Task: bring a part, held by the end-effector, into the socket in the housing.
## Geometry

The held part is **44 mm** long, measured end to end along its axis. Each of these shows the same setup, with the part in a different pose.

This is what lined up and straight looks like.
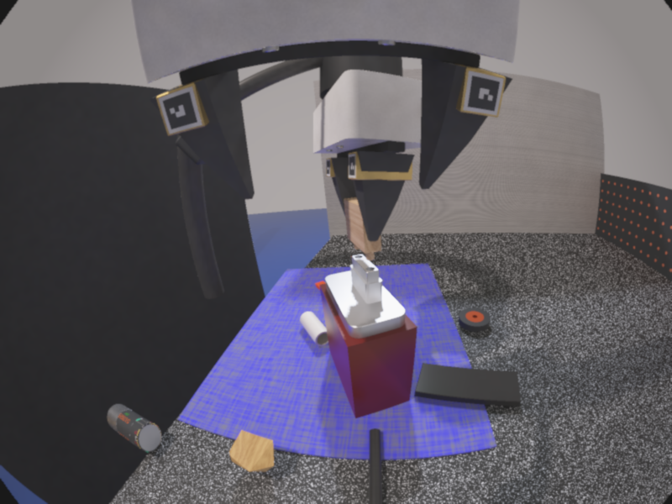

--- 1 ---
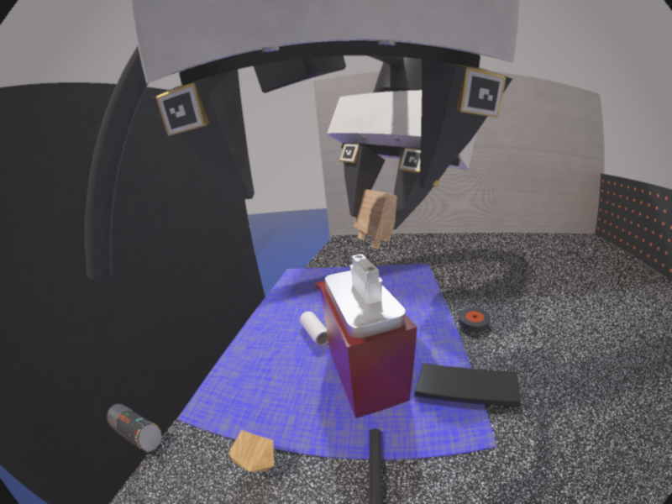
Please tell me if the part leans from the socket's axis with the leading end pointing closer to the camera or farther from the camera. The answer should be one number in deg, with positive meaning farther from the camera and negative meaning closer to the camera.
-8
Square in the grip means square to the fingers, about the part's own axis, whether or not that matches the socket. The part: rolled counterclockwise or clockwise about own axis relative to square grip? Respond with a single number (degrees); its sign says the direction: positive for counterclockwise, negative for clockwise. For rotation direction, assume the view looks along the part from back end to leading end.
-27

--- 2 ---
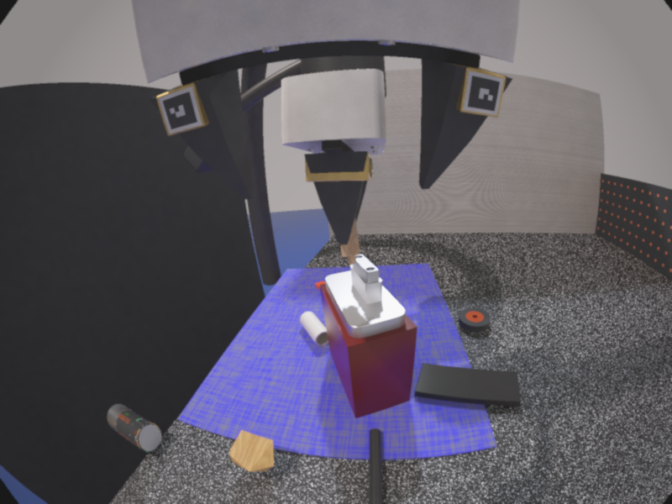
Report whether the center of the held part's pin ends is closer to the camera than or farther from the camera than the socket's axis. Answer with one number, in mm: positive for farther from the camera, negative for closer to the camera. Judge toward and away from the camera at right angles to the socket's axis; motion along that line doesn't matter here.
-5
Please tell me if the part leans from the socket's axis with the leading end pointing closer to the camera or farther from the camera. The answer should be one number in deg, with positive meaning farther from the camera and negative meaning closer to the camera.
-1
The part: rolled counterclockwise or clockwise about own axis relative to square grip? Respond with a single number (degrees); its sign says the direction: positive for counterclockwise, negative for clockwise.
9

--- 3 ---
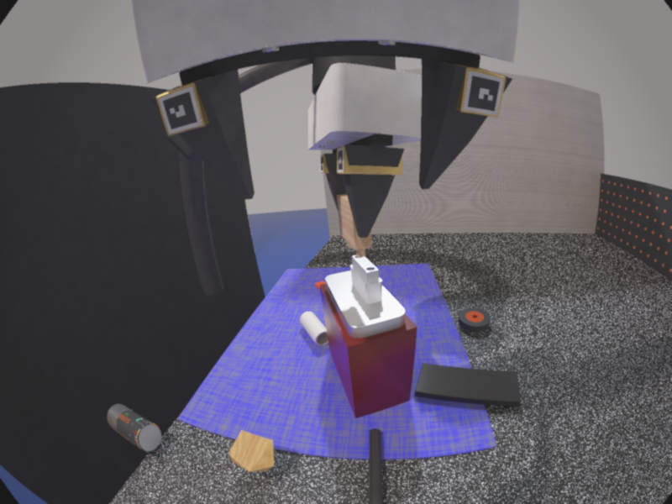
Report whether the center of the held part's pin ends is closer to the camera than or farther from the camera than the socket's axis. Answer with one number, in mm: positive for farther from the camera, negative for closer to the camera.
-2
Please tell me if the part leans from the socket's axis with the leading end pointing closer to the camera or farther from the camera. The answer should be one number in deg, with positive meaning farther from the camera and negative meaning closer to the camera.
0
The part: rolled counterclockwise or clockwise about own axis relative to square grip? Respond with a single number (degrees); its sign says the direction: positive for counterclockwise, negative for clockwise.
0

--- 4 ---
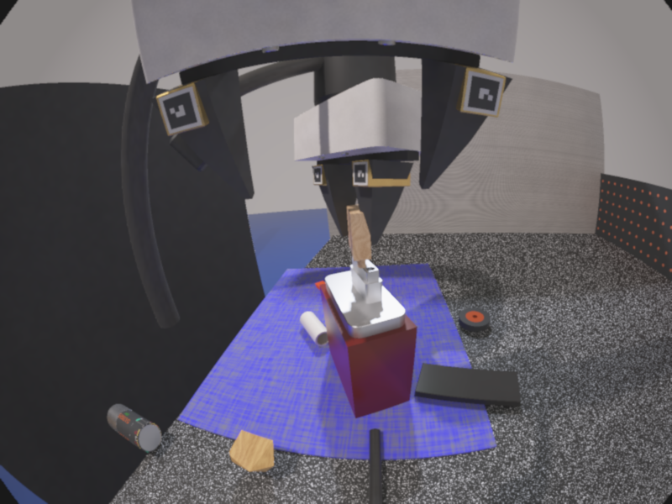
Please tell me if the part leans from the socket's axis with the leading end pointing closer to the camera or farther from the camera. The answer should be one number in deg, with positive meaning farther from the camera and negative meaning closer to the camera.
-2
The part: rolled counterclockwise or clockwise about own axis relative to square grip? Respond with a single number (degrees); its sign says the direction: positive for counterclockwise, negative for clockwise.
-29

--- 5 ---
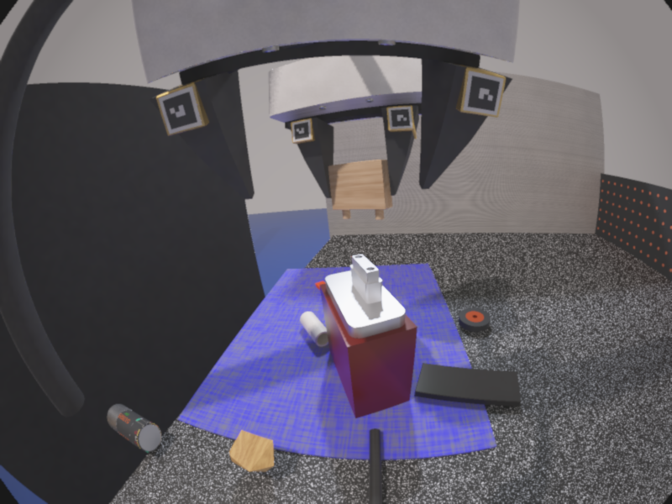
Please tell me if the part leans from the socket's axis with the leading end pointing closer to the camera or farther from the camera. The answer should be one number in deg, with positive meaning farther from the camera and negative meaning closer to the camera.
-2
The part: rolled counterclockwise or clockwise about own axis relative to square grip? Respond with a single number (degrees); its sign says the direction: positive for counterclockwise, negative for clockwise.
-16

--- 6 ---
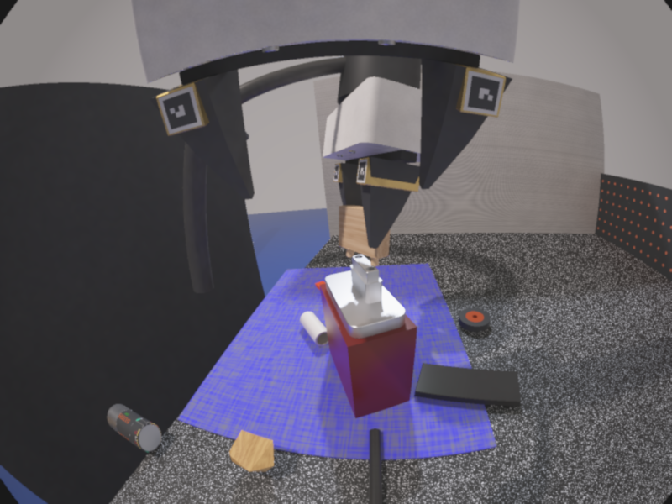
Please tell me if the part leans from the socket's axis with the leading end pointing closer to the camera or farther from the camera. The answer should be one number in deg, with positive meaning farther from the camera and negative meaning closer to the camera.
-3
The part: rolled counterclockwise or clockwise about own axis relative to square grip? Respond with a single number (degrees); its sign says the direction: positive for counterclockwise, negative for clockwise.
24

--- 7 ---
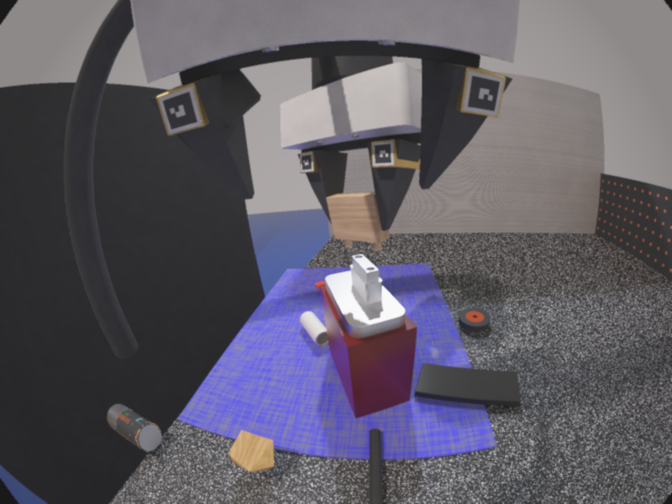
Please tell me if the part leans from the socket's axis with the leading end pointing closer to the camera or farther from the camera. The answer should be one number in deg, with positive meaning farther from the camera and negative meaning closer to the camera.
2
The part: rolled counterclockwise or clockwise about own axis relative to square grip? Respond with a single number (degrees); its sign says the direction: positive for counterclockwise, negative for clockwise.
0
